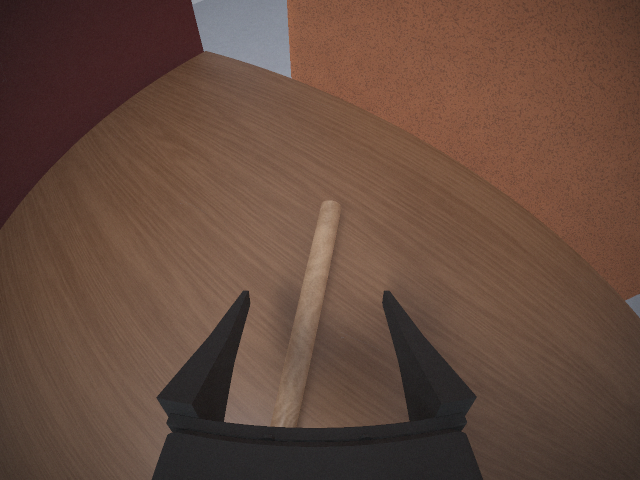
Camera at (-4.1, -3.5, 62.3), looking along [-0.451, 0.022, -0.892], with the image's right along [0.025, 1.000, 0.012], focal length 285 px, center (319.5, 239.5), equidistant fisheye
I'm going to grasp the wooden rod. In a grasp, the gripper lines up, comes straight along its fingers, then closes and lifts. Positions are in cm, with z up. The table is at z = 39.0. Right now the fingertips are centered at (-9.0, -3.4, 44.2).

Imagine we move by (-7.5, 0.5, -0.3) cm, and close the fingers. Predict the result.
The fingers miss it, and close on air.

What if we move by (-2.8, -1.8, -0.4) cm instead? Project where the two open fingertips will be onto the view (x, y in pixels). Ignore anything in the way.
(229, 259) and (352, 260)

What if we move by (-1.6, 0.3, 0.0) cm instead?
(255, 274) and (385, 274)

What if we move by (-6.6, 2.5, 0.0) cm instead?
(288, 212) and (403, 212)
